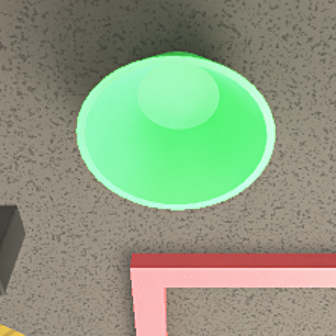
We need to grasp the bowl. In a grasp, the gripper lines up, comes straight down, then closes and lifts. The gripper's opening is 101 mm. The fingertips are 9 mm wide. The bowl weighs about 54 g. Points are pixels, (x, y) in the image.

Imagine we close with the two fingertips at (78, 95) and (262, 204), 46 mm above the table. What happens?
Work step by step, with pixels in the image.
Way in: clear.
Between the pads: nothing. They close 8 mm short of it.
Answer: The fingers miss it, and close on air.
